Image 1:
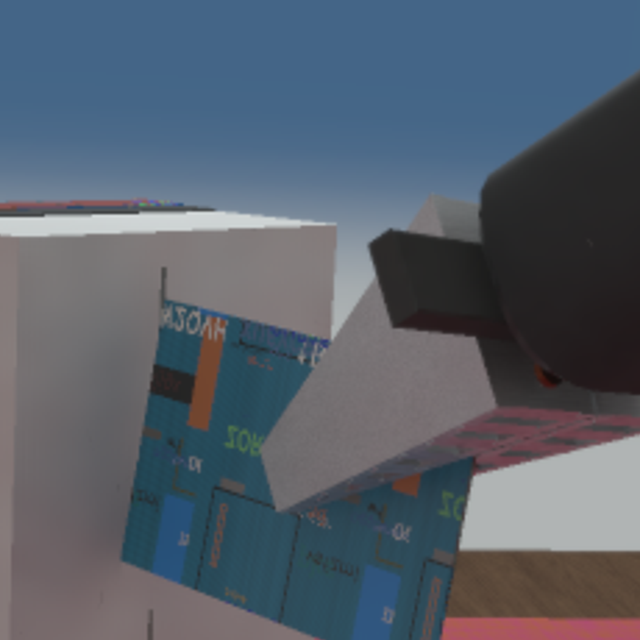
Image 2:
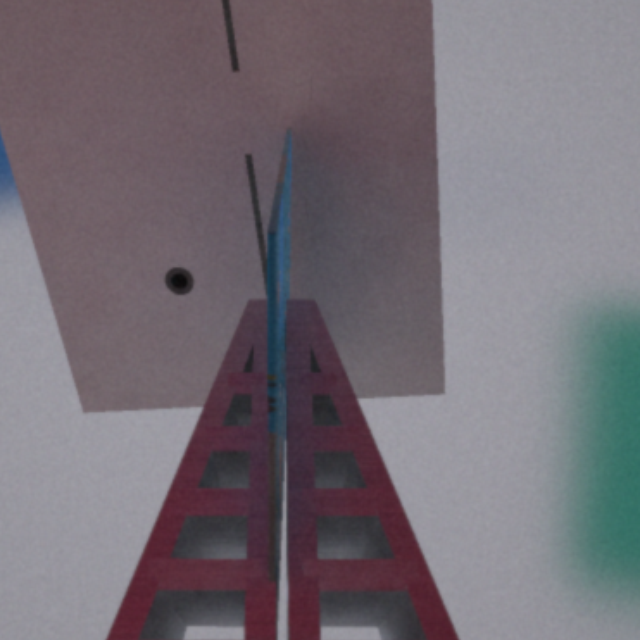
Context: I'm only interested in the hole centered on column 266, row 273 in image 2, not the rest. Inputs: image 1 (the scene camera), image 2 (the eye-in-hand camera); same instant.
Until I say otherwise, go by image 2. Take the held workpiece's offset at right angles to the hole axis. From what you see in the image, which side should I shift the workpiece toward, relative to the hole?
The left
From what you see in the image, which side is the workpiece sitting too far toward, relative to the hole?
The right
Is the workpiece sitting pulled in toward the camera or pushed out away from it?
Pulled in toward the camera, 7 mm.
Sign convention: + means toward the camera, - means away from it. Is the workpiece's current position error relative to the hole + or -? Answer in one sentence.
The error is +.
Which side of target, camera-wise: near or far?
Near.
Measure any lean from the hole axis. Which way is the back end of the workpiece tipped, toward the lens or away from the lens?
Toward the lens
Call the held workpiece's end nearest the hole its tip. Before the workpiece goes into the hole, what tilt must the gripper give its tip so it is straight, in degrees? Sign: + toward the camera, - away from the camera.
+4.7°
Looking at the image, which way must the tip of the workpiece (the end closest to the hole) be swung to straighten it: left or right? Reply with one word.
right
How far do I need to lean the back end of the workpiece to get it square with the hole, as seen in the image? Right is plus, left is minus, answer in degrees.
-3.3°
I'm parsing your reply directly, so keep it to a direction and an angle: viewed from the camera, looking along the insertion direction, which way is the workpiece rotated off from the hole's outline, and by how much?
clockwise 7.5°
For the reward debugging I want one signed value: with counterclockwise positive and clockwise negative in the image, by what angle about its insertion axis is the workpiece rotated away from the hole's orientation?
-7.5°
